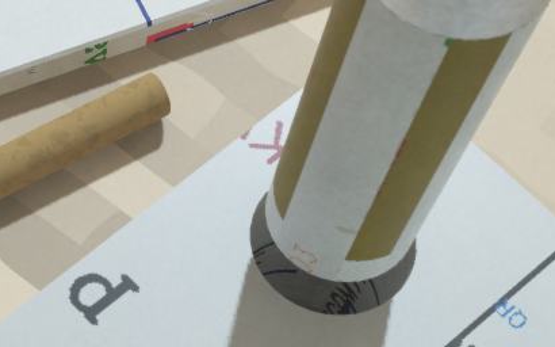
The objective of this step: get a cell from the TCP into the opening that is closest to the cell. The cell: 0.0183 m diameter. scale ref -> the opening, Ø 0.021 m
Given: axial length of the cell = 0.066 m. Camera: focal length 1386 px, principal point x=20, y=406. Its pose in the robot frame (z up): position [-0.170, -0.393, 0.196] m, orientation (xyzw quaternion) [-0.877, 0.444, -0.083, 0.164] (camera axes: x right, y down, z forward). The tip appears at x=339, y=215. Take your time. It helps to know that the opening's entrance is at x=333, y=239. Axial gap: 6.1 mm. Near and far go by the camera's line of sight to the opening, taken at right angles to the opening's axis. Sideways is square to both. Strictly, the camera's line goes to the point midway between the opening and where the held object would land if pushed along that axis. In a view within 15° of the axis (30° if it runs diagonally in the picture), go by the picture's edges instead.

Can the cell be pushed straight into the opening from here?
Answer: Yes. It's lined up and straight, so guide it straight in.
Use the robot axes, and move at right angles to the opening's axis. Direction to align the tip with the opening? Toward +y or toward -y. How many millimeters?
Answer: 0.4 mm -y
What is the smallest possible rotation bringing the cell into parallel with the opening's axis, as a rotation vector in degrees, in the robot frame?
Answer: [0, 0, 0]
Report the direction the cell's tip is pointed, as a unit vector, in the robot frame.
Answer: [0.00, 0.01, -1.00]
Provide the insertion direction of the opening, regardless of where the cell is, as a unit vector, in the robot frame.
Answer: [0.00, 0.00, -1.00]
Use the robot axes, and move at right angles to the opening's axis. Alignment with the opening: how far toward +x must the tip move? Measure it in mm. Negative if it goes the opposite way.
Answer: 0.3
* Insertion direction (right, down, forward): [0.00, 0.36, 0.93]
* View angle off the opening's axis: 31 degrees
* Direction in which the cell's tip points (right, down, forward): [-0.01, 0.36, 0.93]
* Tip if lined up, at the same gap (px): x=343, y=215
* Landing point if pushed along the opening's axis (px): x=329, y=239
